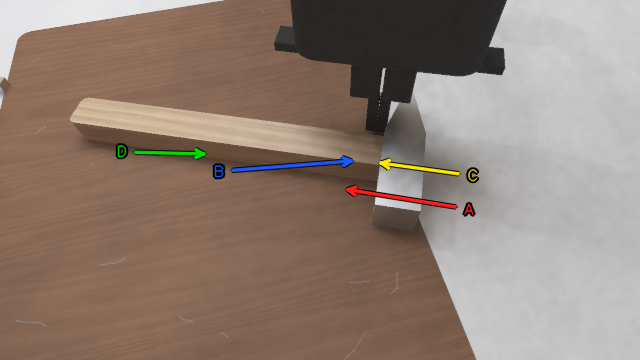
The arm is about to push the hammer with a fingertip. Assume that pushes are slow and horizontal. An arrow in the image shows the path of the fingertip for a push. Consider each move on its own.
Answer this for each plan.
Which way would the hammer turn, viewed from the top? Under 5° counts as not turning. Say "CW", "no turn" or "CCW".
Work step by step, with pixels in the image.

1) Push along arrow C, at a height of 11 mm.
Center of mass: [377, 159]
Path: [458, 173] to [381, 163]
Looking along the push, its line passes 1 mm left of the center of mass.
That leaves almost no lever to turn it.
Answer: no turn

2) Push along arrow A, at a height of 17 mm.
Center of mass: [377, 159]
Path: [455, 206] to [347, 189]
Looking along the push, its line passes 28 mm left of the center of mass.
Pushing on the left turns it clockwise.
Answer: CW

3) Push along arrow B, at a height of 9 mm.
Center of mass: [377, 159]
Path: [232, 170] to [351, 161]
Looking along the push, its line passes 3 mm left of the center of mass.
The fingertip meets that side 75° from head-on, so it slides along it, and the force ends up left of the center of mass.
That turns it clockwise.
Answer: CW
